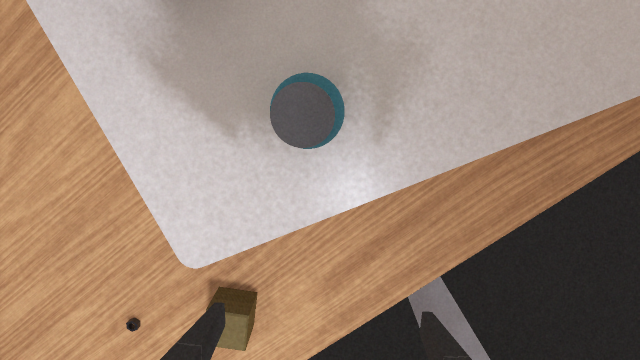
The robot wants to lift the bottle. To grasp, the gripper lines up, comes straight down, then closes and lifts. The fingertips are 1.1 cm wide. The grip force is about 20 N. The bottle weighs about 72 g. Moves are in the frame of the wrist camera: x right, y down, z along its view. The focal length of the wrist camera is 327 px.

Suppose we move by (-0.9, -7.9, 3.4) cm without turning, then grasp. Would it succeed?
Yes

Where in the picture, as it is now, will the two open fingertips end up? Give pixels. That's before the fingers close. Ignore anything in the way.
(227, 122) and (381, 127)

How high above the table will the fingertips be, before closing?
8.1 cm
